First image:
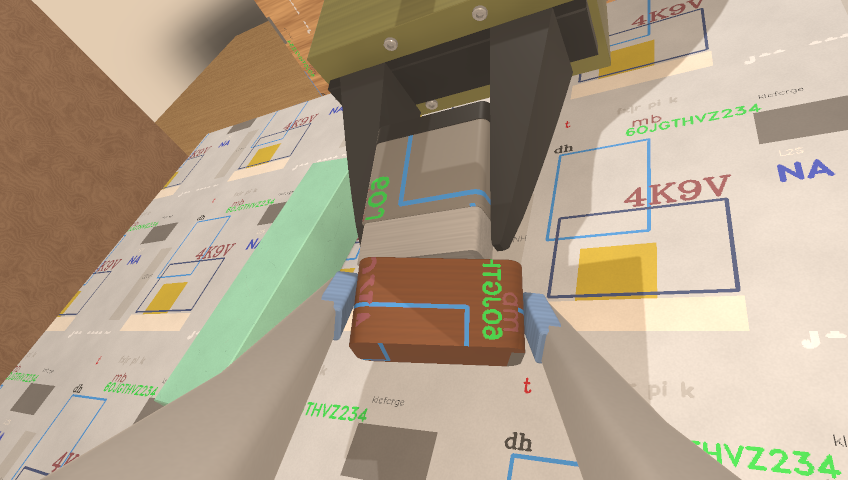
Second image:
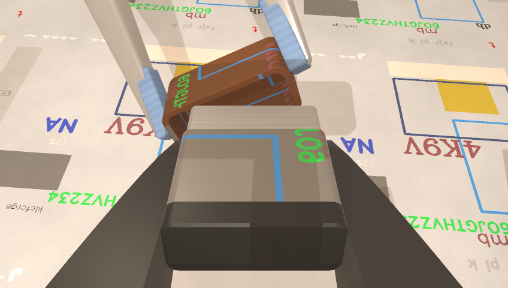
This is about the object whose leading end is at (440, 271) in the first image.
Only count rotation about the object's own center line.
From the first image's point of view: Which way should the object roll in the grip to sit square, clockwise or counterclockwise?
clockwise
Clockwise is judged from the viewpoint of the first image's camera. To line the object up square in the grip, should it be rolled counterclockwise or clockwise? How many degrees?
6.8° clockwise
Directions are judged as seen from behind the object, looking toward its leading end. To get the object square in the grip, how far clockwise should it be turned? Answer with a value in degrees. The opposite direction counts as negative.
+6.8
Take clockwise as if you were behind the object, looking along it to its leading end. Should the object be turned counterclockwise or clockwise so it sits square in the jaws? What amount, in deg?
6.8° clockwise
